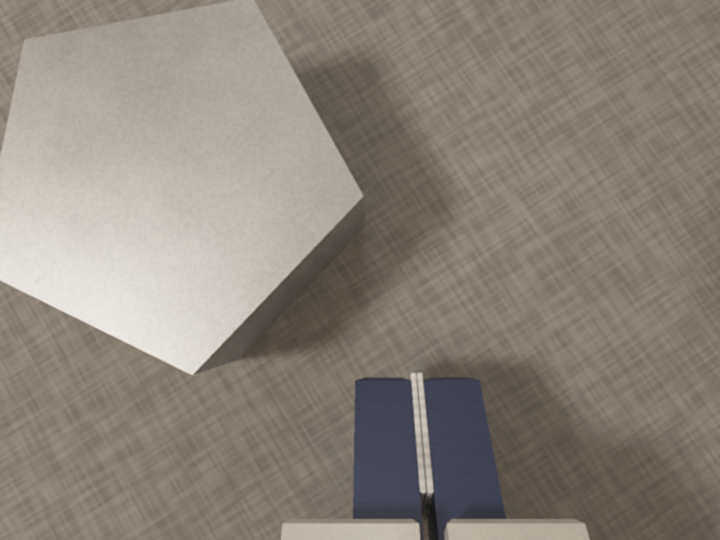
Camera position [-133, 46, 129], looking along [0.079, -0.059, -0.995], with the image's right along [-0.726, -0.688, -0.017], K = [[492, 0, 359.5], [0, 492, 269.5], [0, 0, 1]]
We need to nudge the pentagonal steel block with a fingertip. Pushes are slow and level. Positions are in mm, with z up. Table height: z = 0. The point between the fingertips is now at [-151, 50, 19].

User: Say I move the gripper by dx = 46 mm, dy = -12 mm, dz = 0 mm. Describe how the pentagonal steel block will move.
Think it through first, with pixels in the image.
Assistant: The push goes from [414, 390] to [301, 209].
In the image, it goes mostly up.
The center of mass is at [191, 192].
The push's line passes right of the center of mass.
Pushing up, right of the center of mass, turns it counterclockwise.
Answer: It slides, and turns counterclockwise by about 15° (seen from above).

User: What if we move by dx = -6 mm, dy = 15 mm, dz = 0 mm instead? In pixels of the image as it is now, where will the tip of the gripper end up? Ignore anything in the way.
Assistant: [389, 459]
